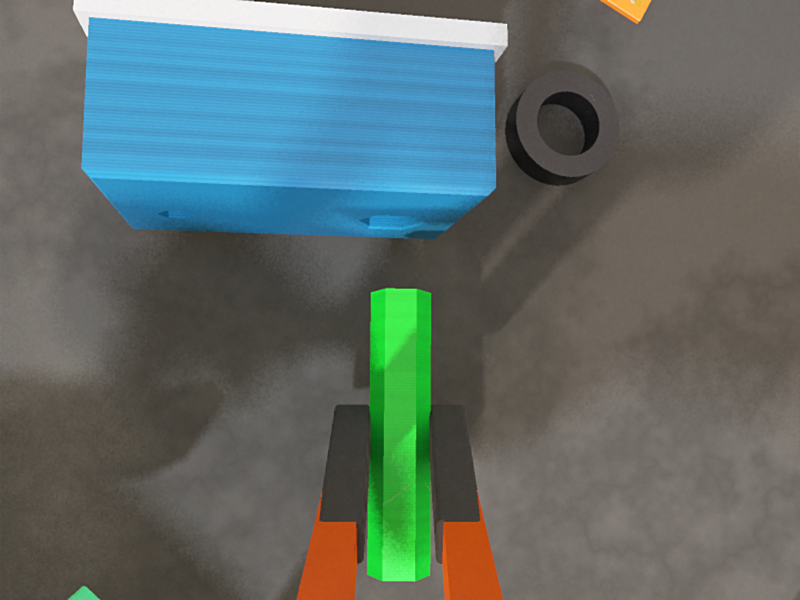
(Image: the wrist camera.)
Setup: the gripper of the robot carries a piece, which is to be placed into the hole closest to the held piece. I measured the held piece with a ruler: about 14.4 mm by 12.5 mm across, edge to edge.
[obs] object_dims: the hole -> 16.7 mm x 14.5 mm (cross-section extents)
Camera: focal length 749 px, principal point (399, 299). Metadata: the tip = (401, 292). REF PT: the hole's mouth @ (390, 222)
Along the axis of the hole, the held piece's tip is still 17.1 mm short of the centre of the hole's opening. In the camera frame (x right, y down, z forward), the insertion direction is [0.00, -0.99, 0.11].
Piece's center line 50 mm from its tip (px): (399, 506)
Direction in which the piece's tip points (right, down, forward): [0.01, -0.99, 0.14]
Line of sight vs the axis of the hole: 78°
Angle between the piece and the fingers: 59°
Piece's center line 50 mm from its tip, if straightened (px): (401, 505)
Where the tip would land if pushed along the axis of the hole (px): (400, 223)
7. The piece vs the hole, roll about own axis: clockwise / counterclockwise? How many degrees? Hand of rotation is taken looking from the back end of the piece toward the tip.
Counterclockwise, 10°
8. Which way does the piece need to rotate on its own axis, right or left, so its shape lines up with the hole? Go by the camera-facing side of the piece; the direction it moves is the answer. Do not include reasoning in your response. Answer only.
Right
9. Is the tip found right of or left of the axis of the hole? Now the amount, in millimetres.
Right, 2.5 mm
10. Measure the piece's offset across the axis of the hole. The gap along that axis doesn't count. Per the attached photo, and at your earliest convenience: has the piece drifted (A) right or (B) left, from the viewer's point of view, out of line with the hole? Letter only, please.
A
